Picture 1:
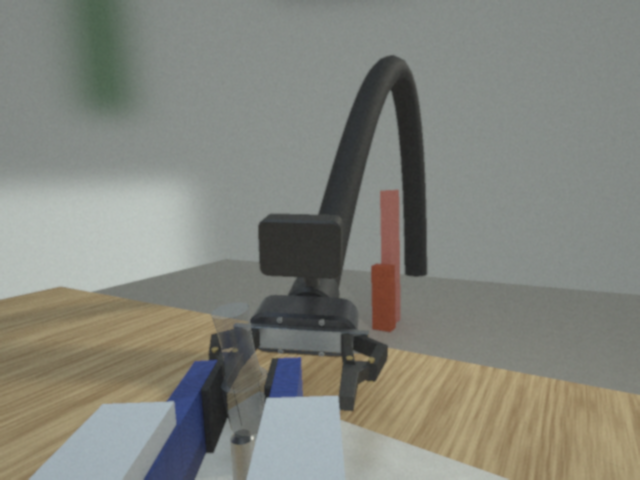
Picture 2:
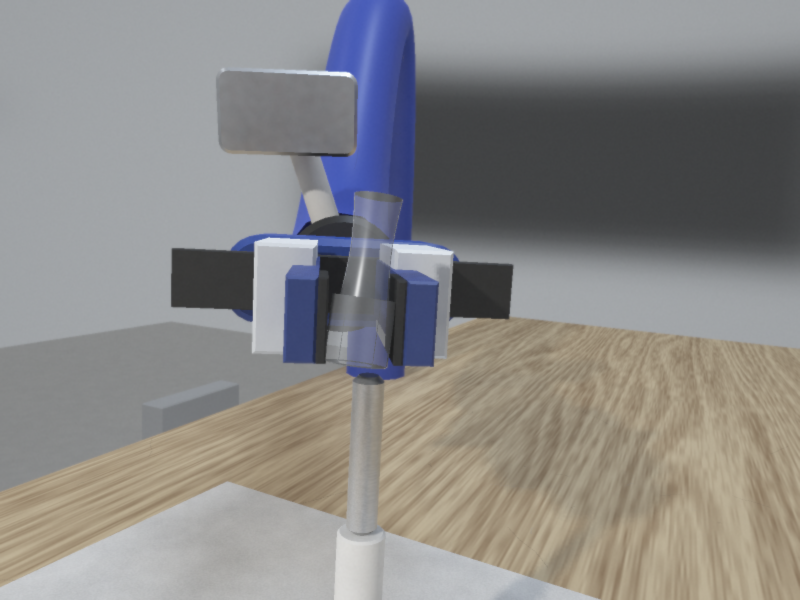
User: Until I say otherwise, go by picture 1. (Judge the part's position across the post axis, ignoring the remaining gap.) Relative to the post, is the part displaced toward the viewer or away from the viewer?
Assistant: Away from the viewer
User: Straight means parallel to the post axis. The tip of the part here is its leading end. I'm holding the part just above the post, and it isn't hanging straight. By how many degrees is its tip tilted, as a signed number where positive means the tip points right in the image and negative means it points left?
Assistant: 7.1°
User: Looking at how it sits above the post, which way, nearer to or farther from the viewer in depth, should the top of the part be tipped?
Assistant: Away from the viewer
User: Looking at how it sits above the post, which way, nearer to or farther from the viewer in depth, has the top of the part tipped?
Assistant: Toward the viewer
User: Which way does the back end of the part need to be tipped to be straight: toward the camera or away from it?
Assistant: The back end needs to be tipped away from the camera.
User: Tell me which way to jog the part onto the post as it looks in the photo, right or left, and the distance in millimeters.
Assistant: Left, 4.0 millimeters
